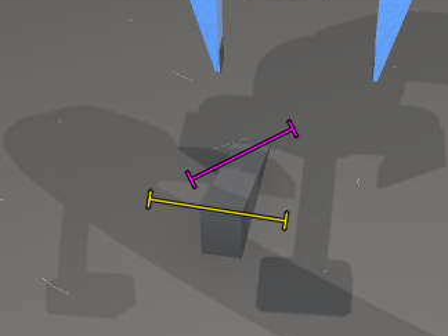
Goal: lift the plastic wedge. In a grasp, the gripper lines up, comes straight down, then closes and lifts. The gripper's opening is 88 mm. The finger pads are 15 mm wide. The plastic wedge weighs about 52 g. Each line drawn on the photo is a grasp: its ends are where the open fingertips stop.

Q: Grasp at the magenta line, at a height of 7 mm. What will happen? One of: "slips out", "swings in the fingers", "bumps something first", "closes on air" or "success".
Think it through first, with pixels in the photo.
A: Open fingertips: [190, 179] and [292, 128]
Way in: clear.
The fingers overlap it by 8 mm from their tips.
They meet a corner or a slope.
That's too steep for friction to hold.
Answer: slips out
